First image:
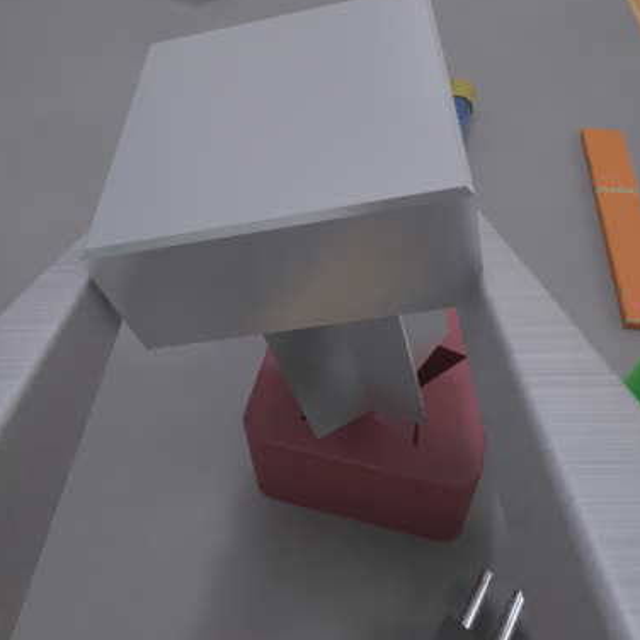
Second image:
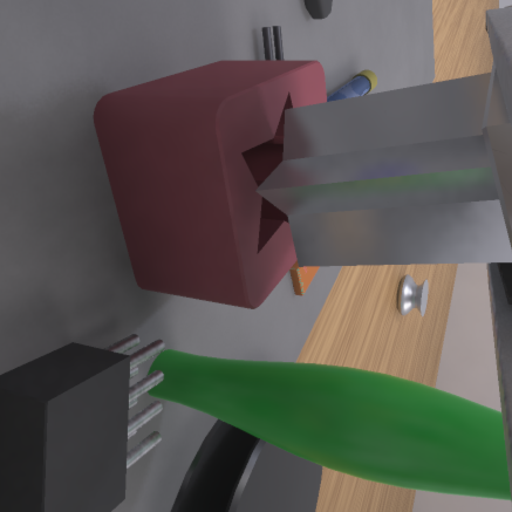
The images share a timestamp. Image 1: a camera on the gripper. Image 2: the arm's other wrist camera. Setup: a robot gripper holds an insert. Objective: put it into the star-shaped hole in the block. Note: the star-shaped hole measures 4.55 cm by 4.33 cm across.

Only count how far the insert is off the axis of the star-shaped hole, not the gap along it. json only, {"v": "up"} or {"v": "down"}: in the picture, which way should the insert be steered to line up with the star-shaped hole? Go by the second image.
{"v": "up"}
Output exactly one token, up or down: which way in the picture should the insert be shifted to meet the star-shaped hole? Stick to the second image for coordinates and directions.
up
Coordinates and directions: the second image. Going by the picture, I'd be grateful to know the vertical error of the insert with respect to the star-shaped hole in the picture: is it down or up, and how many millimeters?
Down, 2 mm
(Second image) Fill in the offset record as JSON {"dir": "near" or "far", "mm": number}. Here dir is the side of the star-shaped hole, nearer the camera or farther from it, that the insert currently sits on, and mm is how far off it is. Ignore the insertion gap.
{"dir": "near", "mm": 6}
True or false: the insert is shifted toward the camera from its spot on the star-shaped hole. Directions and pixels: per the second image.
True
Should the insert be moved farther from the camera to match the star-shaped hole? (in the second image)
Yes
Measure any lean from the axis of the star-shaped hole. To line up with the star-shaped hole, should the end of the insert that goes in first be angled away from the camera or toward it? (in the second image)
toward
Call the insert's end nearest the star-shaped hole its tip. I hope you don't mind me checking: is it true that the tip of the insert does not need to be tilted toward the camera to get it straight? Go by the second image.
No
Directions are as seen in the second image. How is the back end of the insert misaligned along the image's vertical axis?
Tilted up
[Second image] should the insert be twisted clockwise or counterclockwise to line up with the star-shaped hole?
clockwise
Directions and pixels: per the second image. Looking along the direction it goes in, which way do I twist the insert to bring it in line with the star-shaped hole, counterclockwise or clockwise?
Twist it 15° clockwise.
